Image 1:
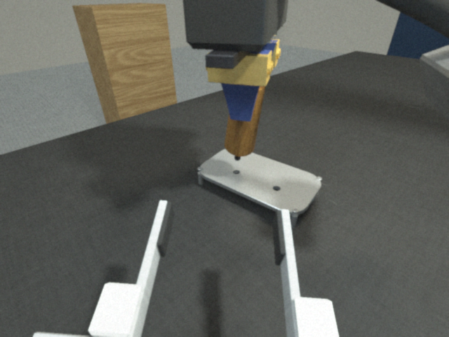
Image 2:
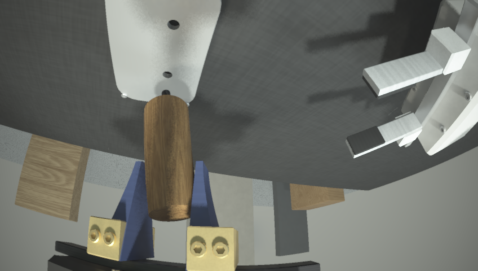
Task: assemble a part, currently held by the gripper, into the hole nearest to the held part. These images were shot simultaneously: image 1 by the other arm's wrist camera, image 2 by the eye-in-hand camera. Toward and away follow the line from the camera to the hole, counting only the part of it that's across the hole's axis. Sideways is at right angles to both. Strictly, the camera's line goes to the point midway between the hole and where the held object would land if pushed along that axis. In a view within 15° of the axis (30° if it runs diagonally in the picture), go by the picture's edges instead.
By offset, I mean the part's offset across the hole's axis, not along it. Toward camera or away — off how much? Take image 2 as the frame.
2 mm toward the camera.

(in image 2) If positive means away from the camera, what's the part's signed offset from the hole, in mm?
-2 mm

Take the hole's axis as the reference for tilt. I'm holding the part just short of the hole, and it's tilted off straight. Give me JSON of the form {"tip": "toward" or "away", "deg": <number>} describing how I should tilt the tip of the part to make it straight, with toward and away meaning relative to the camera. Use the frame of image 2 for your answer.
{"tip": "toward", "deg": 13.8}

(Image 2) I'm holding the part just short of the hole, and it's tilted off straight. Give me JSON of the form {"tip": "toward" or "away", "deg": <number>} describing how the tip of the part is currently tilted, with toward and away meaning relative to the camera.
{"tip": "away", "deg": 13.8}

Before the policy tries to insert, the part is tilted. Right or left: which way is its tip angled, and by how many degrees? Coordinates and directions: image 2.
Left, 8.1 degrees

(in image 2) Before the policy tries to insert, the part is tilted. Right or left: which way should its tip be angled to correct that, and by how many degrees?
Right, 8.1 degrees

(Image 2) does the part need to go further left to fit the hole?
yes
